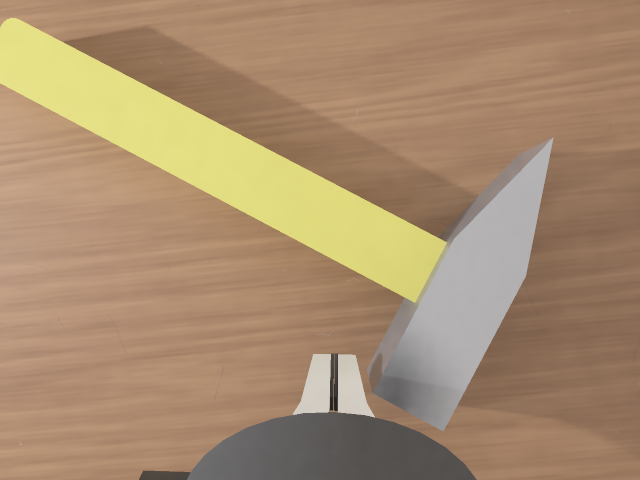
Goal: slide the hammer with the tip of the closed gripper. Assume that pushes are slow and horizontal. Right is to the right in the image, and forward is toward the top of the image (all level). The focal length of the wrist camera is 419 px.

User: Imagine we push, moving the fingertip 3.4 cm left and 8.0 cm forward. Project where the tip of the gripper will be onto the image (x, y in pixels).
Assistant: (243, 143)

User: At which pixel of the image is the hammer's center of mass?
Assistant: (428, 282)

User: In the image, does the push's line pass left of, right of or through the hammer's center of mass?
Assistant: Left of it

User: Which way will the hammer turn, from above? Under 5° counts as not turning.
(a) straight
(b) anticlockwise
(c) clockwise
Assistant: c
